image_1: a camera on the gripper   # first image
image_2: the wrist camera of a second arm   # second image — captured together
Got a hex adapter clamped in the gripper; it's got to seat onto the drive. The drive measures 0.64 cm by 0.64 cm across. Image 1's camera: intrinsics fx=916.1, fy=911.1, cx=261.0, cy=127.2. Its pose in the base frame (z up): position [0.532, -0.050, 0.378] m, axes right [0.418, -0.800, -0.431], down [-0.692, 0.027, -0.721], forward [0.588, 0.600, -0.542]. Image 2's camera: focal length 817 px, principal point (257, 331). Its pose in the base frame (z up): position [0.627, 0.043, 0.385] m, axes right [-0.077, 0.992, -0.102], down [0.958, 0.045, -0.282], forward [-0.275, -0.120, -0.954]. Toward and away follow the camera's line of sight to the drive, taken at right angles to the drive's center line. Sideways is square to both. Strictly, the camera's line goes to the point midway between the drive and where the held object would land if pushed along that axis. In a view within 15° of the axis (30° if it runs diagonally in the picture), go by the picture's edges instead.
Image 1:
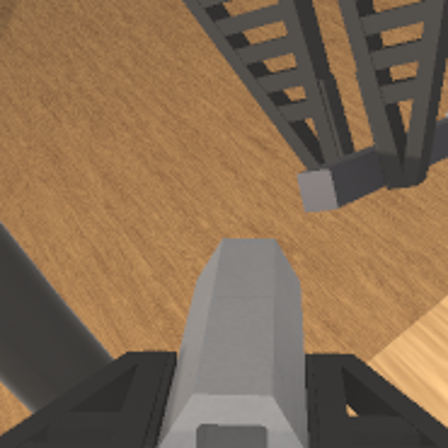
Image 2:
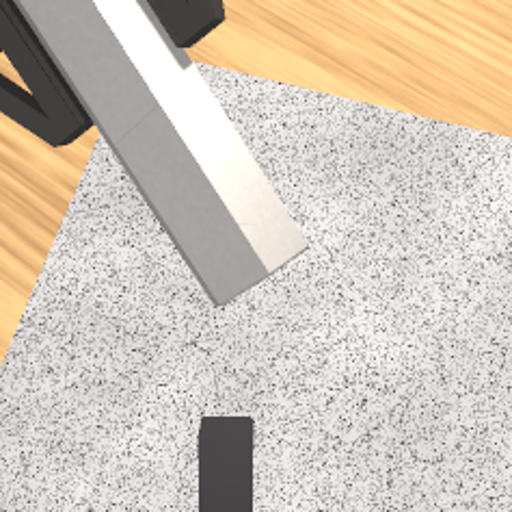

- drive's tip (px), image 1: (317, 191)
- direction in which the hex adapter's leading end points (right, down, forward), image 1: [0.02, -0.20, 0.98]
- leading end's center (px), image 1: (248, 280)
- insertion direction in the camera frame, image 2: [-0.01, 0.95, 0.30]
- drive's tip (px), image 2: (226, 427)
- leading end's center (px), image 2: (261, 277)
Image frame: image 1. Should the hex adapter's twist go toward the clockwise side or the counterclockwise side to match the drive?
counterclockwise
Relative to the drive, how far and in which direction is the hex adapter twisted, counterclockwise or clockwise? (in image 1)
It's twisted 16° clockwise.
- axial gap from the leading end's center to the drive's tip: 15.9 mm
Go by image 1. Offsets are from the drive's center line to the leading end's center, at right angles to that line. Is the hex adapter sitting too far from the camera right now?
Yes
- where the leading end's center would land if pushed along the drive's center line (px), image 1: (309, 249)
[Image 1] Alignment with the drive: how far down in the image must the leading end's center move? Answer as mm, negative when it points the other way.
-7.7
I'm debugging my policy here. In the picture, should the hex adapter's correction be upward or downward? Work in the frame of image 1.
Upward
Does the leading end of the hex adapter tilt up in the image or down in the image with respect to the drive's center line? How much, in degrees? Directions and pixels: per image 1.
17° up
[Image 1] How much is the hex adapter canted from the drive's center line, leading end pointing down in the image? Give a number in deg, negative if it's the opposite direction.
-17
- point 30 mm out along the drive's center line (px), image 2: (225, 170)
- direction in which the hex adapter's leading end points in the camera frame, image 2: [0.55, 0.83, 0.11]
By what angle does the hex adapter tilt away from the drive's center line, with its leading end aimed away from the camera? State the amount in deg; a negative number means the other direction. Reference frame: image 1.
+31
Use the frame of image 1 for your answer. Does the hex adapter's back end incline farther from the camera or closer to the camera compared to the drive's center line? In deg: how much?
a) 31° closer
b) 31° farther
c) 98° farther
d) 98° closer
a
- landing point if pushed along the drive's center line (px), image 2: (260, 398)
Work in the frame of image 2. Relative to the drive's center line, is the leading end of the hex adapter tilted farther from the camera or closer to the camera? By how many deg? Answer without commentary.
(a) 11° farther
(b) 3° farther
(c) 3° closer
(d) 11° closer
d
